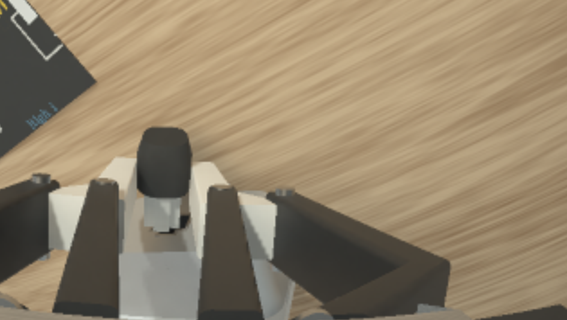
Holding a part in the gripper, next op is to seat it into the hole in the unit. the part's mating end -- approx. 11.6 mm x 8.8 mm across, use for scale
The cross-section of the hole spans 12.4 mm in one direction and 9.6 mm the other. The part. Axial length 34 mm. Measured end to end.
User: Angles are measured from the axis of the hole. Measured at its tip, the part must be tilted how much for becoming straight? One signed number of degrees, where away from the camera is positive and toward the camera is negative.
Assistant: -9°
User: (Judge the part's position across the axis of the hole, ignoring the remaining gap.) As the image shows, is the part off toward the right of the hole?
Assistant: No
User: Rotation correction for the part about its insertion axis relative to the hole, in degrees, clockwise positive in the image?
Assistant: +17
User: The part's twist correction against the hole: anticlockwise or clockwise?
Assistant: The twist correction is clockwise.
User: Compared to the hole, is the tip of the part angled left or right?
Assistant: Left.
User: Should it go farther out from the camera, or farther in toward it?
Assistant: Farther out from the camera, 4.0 mm.
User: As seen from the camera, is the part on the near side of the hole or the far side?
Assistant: near
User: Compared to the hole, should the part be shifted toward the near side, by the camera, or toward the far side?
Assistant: Toward the far side, 4.0 mm.
